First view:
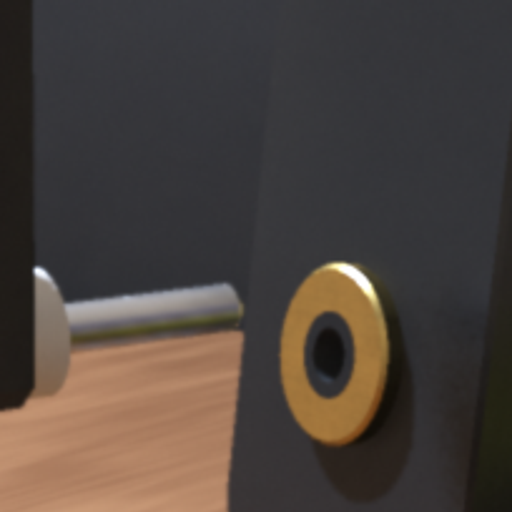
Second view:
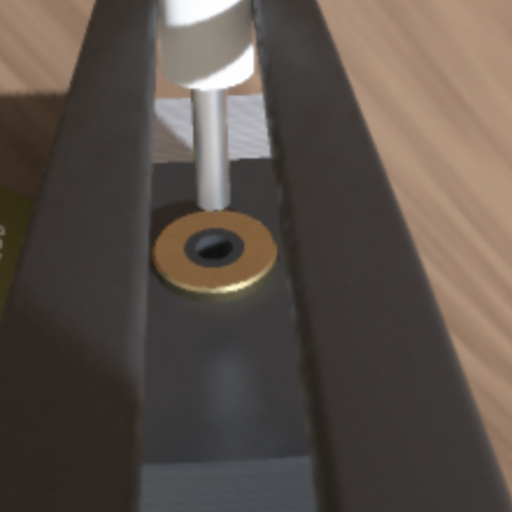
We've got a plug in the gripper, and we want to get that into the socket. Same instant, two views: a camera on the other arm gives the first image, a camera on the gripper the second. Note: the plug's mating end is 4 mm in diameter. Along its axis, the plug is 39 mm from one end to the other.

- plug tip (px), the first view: (233,307)
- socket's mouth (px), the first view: (329,354)
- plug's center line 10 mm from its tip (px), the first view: (128,321)
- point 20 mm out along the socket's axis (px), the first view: (128,351)
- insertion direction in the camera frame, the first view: [0.84, 0.01, 0.54]
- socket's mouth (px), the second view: (214,247)
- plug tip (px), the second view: (213,205)
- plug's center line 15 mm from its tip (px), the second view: (208,92)
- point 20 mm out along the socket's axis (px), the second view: (206,119)
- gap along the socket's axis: 10 mm
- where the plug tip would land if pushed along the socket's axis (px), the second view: (217,268)
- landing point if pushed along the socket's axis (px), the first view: (332,310)
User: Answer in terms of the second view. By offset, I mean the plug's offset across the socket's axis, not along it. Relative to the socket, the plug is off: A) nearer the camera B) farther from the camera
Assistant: A
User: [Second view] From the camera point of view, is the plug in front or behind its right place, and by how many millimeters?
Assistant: In front, 4 mm
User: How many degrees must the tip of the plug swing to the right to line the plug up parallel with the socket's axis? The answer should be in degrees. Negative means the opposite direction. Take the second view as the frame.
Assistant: 1
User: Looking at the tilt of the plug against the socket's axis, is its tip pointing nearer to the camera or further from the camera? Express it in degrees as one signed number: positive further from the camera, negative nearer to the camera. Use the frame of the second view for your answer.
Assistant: -8
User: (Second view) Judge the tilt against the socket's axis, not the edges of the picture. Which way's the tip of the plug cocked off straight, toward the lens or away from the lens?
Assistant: Toward
